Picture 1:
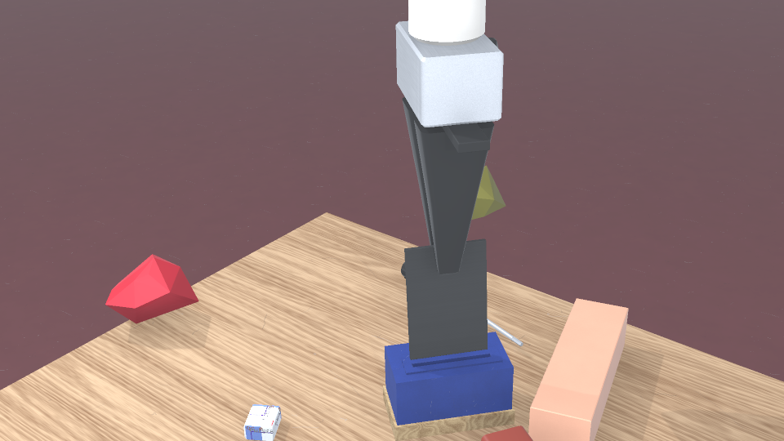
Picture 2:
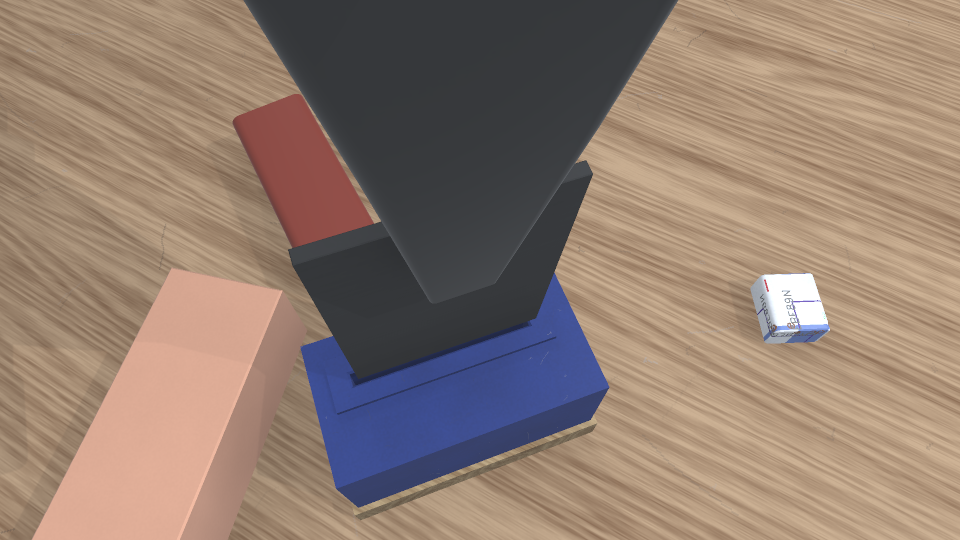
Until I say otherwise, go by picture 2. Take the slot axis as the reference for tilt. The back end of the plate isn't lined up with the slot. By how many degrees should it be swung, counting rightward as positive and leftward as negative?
-2°
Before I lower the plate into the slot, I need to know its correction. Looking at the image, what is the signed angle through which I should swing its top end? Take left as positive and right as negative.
2°
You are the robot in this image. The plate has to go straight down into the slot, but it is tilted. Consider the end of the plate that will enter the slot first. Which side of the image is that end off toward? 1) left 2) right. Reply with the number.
1
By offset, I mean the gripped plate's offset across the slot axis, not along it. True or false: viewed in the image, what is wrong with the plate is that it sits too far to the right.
True
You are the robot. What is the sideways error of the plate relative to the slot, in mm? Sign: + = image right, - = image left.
+2.2 mm
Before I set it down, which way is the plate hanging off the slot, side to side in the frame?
Right
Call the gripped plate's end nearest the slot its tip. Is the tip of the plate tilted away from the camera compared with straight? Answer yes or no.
yes
